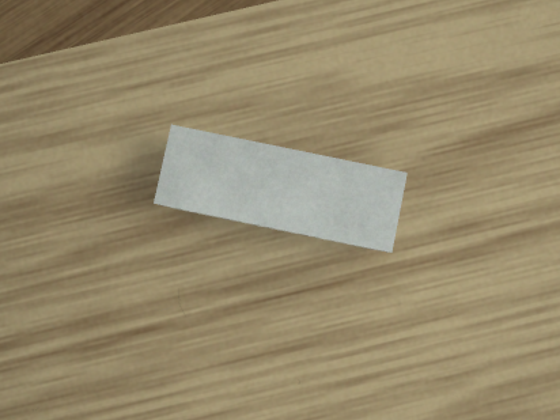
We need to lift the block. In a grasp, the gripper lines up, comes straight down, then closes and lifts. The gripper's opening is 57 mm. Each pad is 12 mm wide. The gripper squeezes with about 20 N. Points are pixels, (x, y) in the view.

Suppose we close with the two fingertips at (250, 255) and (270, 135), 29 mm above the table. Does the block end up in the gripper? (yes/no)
yes
